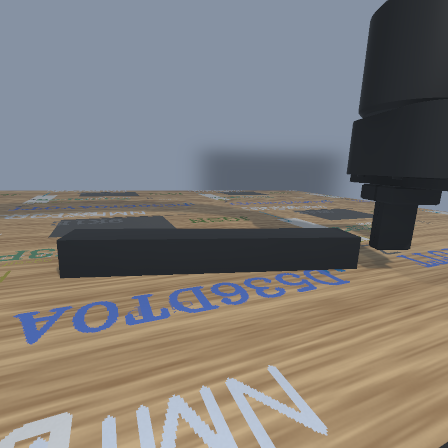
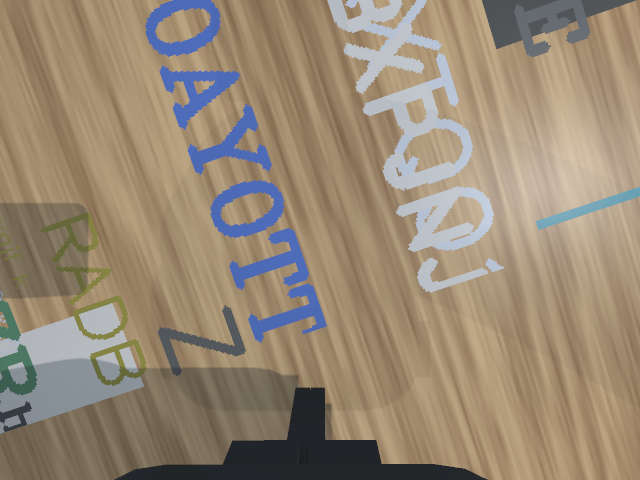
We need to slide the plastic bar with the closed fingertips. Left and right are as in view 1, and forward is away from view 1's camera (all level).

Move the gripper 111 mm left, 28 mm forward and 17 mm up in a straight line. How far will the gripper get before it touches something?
About 16 mm
